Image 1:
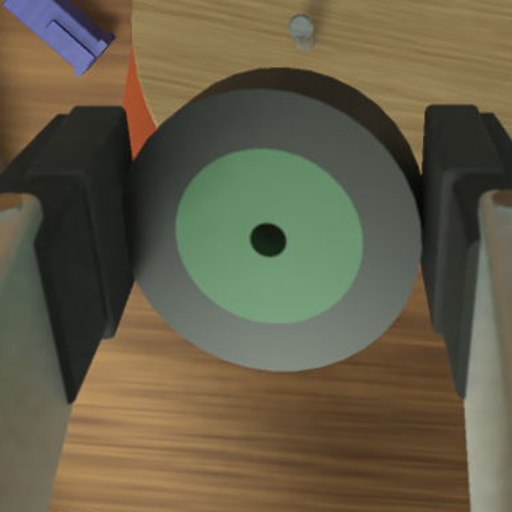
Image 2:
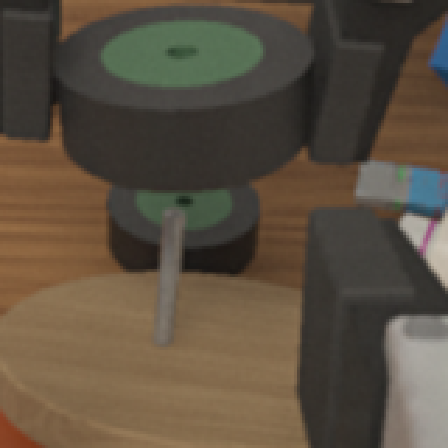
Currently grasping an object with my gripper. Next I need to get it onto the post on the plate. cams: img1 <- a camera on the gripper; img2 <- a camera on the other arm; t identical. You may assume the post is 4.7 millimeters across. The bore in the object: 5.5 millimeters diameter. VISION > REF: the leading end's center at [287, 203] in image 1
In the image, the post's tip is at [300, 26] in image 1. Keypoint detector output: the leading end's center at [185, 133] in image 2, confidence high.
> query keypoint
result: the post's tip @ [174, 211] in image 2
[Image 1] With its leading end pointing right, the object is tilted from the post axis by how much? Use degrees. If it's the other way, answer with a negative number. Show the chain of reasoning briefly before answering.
Leading end at [287, 203]
10 mm back along its center line: [275, 226]
If it were straight, that would be at [284, 210]
The difference has a component of 9.4 px left
At about 6.58 px/mm, that's 9.4 / 6.58 = 1.4 mm
Its rear end leans asin(1.4 / 10) = 8° that way, so its leading end points right
Answer: +8

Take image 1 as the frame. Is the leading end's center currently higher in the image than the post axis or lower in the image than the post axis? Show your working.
Leading end at [287, 203], post at [300, 26]
Gap along the axis ≈ 23.3 mm
Pushed straight on, it lands at [293, 189]
Its miss has a component of 163.6 px toward the bottom of the picture
Scale that way ≈ 5.35 px/mm
Offset = 163.6 / 5.35 = 30.6 mm
Answer: lower

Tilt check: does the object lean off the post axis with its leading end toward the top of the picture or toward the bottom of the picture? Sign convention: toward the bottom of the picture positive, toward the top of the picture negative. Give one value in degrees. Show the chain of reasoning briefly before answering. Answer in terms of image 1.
Leading end at [287, 203]
10 mm back along its center line: [275, 226]
If it were straight, that would be at [284, 210]
The difference has a component of 16.4 px toward the bottom of the picture
At about 6.52 px/mm, that's 16.4 / 6.52 = 2.5 mm
Its rear end leans asin(2.5 / 10) = 14° that way, so its leading end points toward the top of the picture
Answer: -14

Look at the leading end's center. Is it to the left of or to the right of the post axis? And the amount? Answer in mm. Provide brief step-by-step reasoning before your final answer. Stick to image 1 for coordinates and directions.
Leading end at [287, 203], post at [300, 26]
Gap along the axis ≈ 23.3 mm
Pushed straight on, it lands at [293, 189]
Its miss has a component of 8.2 px left
Scale that way ≈ 5.3 px/mm
Offset = 8.2 / 5.3 = 1.5 mm
Answer: left, 1.5 mm

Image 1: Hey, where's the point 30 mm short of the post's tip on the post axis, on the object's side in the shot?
[293, 5]

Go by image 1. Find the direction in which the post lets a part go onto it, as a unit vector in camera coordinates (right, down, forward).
[-0.03, -0.14, 0.99]

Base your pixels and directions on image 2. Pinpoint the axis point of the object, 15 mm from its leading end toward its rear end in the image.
[182, 53]

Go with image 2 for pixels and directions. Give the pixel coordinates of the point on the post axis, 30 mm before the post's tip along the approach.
[187, 69]

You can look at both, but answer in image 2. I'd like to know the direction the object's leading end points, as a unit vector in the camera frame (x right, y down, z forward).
[0.04, 0.77, 0.64]

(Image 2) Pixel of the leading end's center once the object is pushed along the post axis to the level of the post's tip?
[174, 255]
